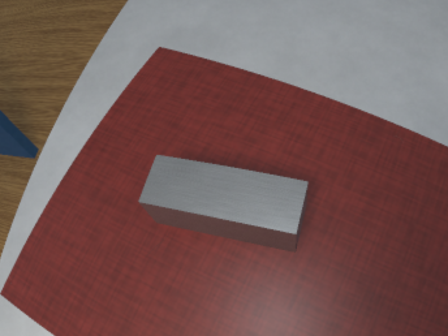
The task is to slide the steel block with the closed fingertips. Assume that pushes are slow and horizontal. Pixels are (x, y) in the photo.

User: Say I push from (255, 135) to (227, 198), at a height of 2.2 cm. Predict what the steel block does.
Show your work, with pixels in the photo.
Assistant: In the photo, it goes mostly down.
The center of mass is at (225, 203).
The push's line passes through the center of mass.
Pushing down, through the center of mass, slides it with almost no turn.
Answer: It slides along with almost no turn.
